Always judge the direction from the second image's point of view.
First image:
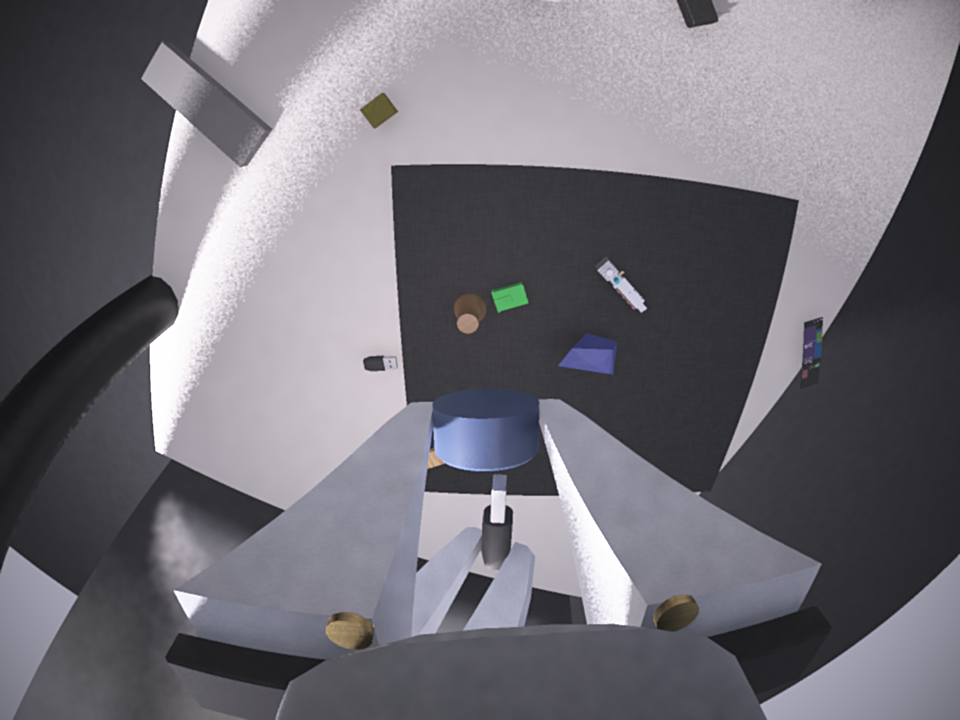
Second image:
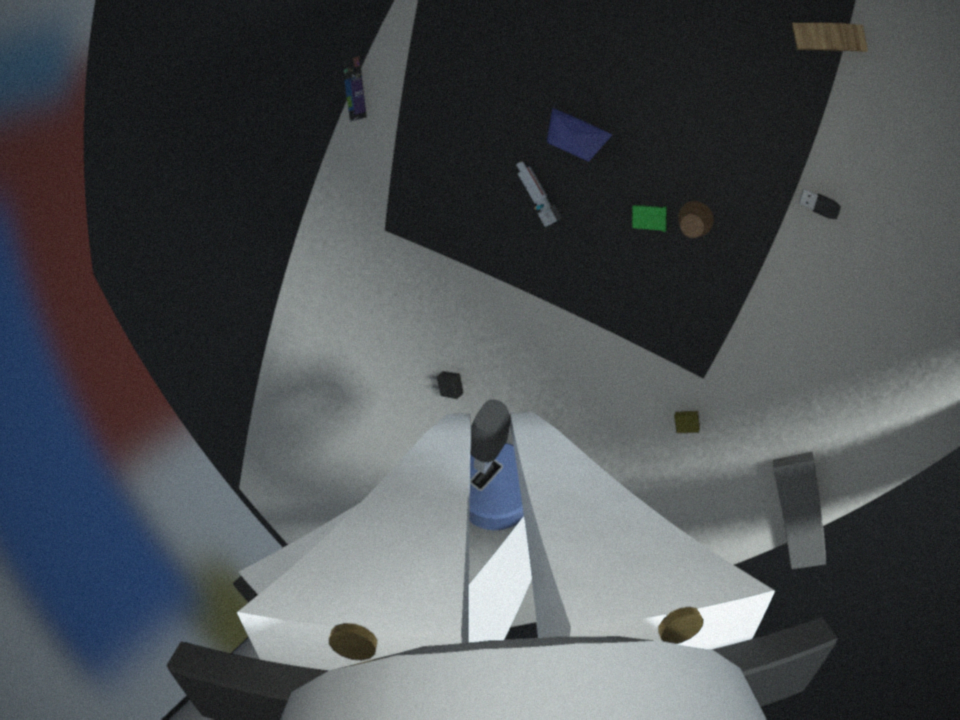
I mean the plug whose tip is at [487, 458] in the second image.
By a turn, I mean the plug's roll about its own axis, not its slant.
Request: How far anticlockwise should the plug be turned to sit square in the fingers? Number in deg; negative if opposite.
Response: +31
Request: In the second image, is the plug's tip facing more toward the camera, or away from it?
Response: away
